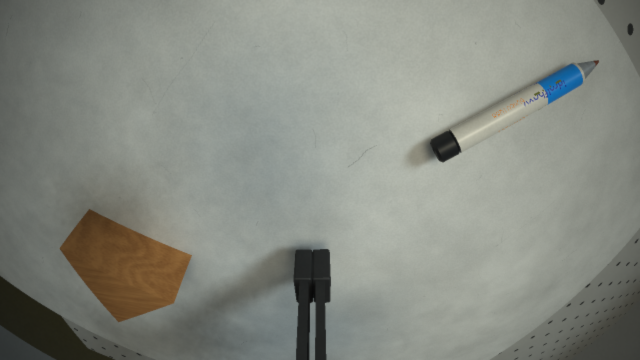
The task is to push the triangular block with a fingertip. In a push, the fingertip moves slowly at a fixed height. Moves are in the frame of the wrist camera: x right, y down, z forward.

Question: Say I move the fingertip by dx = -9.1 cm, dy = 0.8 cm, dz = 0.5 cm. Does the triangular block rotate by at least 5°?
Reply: No.

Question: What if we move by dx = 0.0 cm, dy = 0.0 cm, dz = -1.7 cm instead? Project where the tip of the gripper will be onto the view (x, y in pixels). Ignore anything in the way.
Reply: (312, 273)

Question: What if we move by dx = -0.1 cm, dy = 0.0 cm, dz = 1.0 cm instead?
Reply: (311, 256)

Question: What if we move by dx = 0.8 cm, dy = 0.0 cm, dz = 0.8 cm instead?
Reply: (331, 257)
